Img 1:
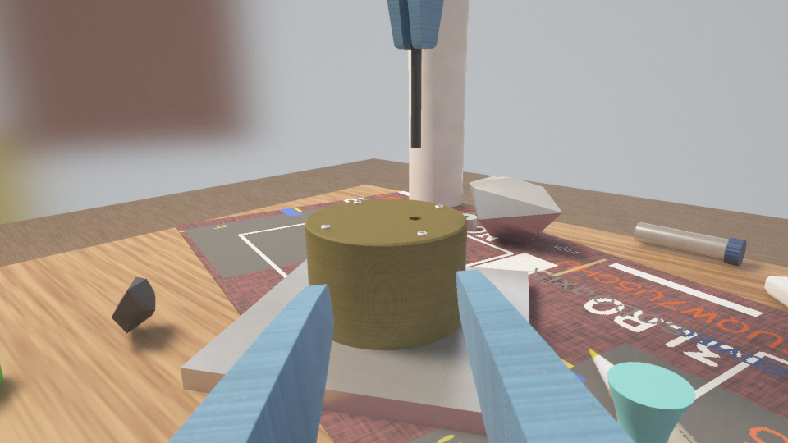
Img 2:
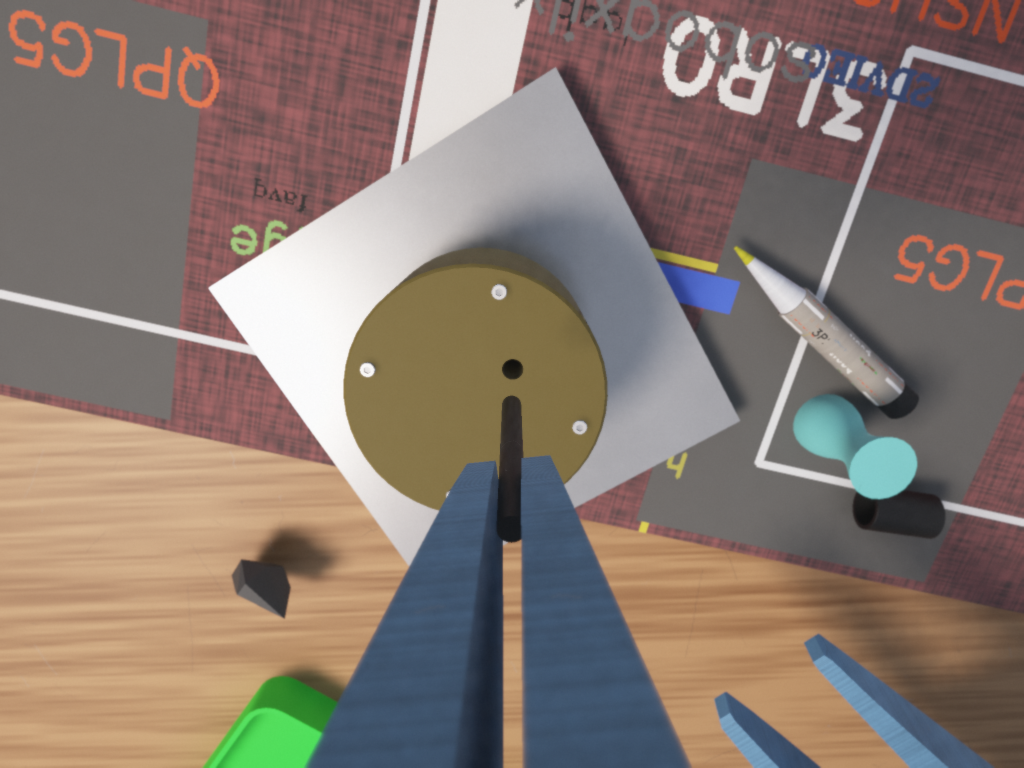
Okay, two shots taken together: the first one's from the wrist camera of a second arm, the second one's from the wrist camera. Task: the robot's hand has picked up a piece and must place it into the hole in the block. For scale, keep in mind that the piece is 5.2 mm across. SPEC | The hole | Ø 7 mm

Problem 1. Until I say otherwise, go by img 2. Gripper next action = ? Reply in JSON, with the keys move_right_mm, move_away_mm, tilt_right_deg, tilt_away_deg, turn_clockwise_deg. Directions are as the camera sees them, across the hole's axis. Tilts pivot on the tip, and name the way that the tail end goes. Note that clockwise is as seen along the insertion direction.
{"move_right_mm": 0.3, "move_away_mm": 0.6, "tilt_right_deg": 0, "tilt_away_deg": 0, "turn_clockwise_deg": 0}
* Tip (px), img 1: (415, 147)
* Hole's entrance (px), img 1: (415, 218)
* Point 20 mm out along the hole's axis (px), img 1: (415, 182)
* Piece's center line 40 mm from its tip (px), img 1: (416, 67)
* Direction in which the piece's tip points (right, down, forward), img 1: [0.01, 0.96, 0.28]
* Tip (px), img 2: (511, 404)
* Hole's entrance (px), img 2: (512, 369)
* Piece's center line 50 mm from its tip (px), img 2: (511, 483)
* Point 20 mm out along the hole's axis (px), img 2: (512, 387)
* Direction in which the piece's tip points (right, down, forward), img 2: [0.00, -0.29, 0.96]
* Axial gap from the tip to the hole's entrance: 38.3 mm
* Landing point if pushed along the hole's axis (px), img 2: (511, 367)
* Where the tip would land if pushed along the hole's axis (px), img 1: (415, 218)
